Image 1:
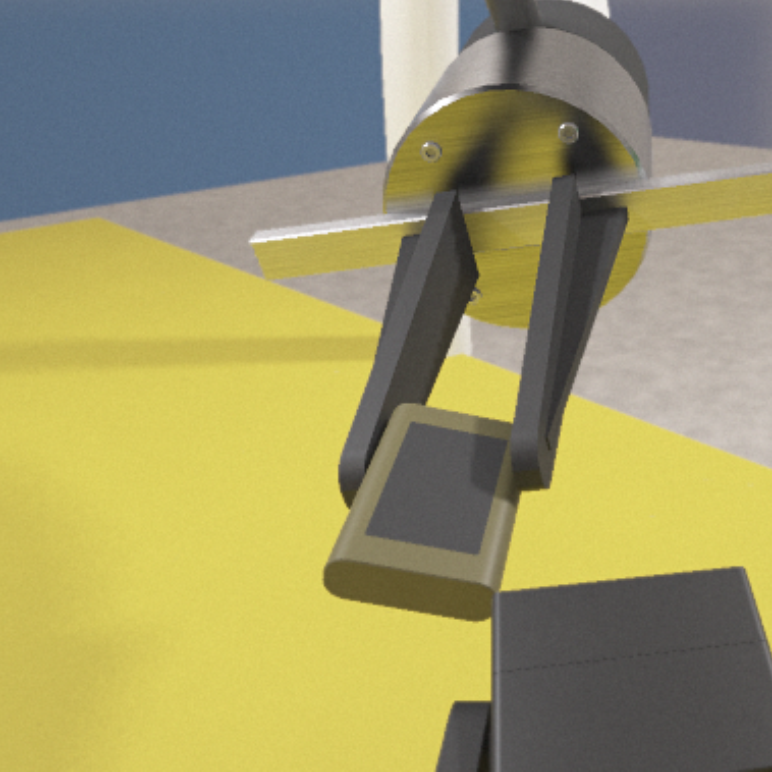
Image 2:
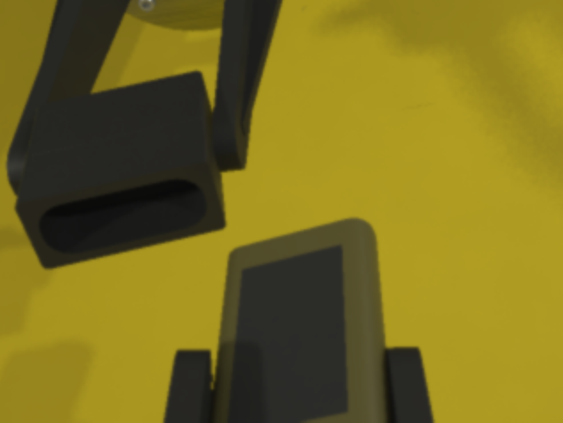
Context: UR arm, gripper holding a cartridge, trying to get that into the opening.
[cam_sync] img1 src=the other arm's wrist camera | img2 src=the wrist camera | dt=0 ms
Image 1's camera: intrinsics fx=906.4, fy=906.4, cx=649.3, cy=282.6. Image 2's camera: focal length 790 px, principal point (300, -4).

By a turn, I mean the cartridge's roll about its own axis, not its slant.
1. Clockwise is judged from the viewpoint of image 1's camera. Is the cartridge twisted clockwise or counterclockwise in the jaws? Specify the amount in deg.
Clockwise, 21 degrees
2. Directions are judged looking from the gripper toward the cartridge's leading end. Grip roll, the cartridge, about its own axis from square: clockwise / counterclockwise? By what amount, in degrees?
Counterclockwise, 21 degrees
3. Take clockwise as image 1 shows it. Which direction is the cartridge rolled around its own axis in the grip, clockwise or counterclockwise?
Clockwise
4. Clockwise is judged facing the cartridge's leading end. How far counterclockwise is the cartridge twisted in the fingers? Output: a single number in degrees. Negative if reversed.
-21
